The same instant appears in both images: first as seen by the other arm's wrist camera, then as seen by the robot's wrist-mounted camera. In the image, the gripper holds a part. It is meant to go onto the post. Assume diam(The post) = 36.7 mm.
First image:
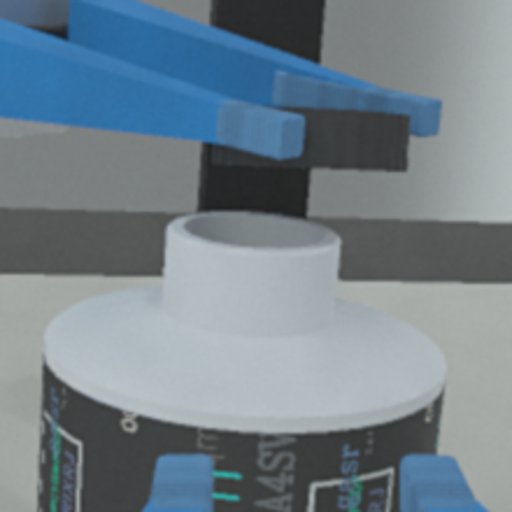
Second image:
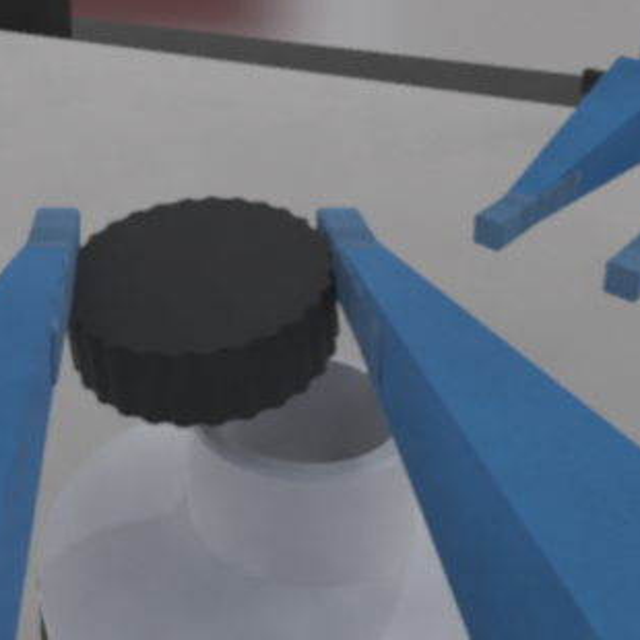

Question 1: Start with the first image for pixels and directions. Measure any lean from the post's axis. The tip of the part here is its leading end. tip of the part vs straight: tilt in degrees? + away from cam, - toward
-10°
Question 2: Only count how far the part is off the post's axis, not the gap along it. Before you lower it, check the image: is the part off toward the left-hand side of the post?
No
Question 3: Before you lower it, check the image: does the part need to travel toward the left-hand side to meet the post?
Yes
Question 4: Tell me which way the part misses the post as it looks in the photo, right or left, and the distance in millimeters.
Right, 11 millimeters
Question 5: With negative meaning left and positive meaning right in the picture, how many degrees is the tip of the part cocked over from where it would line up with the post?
2°
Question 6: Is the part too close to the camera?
No.
